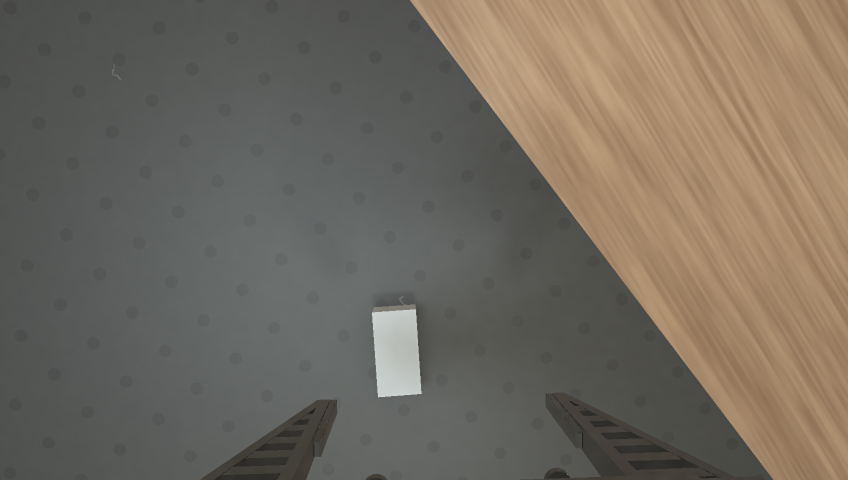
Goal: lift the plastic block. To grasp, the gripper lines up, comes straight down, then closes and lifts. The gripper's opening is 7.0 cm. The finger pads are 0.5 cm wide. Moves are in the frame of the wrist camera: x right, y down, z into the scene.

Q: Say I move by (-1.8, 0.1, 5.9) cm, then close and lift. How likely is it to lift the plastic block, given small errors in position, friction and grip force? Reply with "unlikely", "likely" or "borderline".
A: likely

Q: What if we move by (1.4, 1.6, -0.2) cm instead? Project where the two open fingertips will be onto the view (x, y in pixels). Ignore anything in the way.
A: (377, 458) and (588, 451)

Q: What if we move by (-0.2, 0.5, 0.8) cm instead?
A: (335, 410) and (531, 404)
